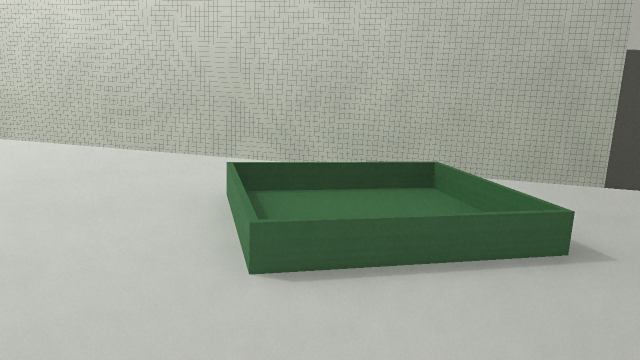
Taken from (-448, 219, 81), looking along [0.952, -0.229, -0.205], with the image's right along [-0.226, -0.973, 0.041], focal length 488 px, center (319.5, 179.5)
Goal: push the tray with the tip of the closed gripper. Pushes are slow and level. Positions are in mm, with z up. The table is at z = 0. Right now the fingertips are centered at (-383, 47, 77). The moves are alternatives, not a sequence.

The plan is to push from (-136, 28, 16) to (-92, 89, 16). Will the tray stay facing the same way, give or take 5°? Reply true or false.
false

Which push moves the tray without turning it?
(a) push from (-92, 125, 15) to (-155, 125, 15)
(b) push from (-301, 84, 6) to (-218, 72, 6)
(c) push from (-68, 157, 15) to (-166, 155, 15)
(a)

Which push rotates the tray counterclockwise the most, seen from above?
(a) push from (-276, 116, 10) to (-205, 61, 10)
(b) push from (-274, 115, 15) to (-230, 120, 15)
(a)

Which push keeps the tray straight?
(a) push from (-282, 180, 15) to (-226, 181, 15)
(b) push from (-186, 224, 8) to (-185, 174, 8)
(b)

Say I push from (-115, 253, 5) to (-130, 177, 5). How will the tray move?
It slides, and turns clockwise by about 10° (seen from above).

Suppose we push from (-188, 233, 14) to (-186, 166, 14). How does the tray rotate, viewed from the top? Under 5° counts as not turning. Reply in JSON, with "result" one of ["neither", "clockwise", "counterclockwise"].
{"result": "neither"}

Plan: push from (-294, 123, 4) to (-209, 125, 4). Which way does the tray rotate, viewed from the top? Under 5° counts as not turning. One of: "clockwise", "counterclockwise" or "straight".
straight

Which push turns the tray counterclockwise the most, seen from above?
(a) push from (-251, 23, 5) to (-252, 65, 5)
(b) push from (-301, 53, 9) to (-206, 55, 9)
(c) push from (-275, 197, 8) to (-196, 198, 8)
(b)

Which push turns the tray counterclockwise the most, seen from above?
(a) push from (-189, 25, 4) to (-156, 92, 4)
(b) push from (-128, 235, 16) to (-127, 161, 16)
(a)
